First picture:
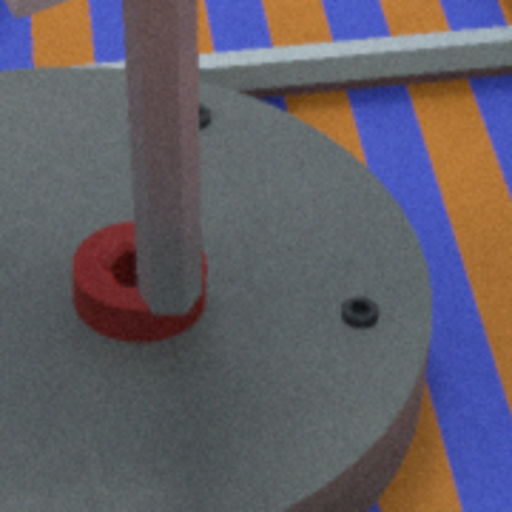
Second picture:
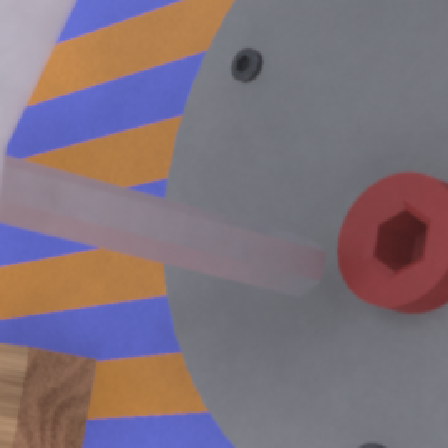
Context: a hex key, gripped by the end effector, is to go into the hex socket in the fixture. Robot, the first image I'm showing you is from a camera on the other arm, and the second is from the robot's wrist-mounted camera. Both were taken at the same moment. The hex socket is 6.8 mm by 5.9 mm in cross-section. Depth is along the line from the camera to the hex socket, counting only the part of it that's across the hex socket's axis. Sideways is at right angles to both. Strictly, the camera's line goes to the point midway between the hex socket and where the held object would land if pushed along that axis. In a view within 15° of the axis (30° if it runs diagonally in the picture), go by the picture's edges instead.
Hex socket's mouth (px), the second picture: x=396, y=239
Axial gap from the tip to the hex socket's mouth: 0.0033 m
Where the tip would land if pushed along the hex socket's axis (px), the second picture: x=324, y=273
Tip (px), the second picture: x=307, y=268
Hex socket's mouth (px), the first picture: x=139, y=264
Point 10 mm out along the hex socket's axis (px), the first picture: x=139, y=192
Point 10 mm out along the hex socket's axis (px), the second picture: x=340, y=222
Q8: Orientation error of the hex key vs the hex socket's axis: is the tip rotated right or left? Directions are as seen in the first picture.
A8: Right
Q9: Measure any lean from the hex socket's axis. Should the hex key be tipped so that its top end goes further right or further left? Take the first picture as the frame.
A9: right
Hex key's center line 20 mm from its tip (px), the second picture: x=166, y=231
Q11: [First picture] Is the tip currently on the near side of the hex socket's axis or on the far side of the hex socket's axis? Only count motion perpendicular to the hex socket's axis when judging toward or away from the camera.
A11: Near side
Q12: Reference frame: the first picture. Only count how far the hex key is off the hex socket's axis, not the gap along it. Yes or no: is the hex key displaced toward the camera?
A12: Yes
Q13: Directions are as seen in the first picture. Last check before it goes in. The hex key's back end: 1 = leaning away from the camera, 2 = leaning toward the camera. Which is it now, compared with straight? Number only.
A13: 2
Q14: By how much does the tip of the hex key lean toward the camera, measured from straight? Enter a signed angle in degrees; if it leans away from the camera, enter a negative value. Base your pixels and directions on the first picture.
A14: -8.9°
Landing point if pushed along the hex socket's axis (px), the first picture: x=170, y=318
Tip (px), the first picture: x=170, y=294
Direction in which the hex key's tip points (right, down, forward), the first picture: [0.08, 0.66, 0.75]
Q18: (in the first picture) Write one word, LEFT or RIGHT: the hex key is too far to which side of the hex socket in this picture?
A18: RIGHT
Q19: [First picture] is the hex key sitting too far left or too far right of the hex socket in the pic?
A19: too far right
